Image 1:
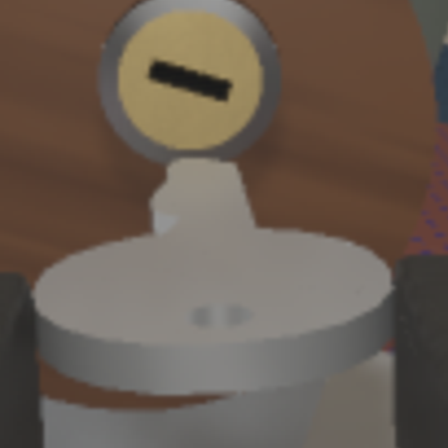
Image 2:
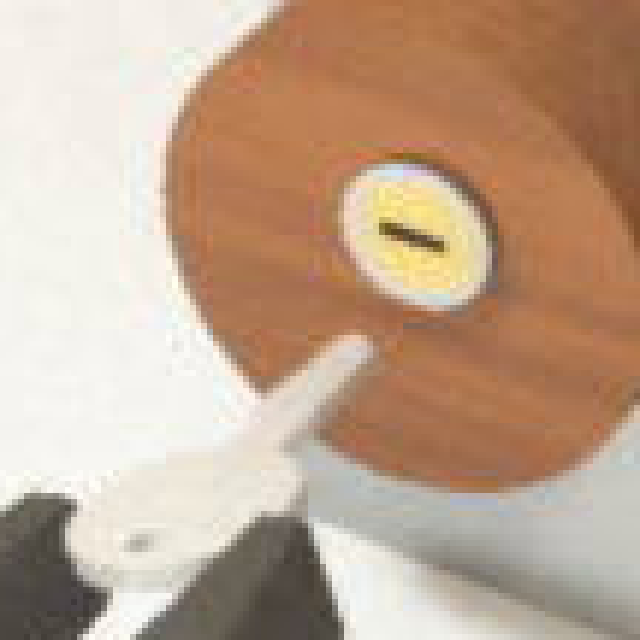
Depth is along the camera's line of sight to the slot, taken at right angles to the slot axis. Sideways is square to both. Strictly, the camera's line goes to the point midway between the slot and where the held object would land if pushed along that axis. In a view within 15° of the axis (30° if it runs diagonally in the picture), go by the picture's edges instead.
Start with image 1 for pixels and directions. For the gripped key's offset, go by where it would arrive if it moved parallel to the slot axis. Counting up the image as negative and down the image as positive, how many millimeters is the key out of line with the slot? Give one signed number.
+4.2 mm

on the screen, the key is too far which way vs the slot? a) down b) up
a

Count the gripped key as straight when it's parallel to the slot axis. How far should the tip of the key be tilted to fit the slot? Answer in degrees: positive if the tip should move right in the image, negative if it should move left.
+3°

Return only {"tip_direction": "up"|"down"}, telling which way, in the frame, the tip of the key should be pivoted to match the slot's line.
{"tip_direction": "up"}

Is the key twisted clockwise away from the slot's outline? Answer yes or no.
No

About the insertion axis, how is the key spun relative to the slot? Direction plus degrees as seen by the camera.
CCW 20°

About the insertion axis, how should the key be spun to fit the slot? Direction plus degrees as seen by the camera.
CW 20°
